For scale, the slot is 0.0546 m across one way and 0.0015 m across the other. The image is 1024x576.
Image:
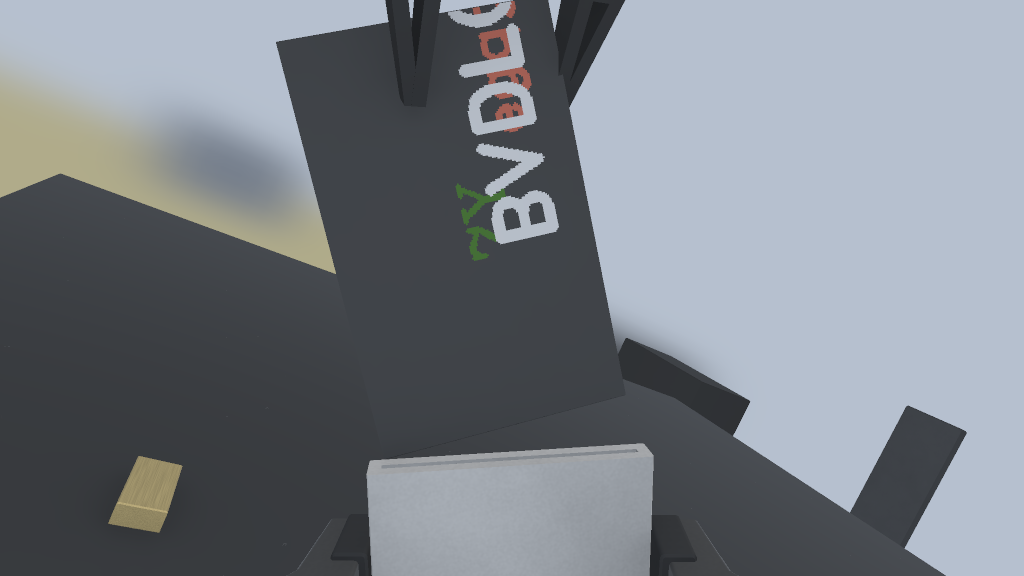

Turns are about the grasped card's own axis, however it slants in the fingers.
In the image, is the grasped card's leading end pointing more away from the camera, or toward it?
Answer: away
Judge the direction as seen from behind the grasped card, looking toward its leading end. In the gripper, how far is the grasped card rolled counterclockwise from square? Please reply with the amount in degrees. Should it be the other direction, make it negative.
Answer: -15
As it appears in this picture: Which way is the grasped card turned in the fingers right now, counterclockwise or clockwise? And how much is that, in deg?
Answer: clockwise, 15 degrees
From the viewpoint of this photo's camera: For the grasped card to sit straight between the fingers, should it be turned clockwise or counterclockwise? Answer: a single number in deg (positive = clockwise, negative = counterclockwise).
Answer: -15
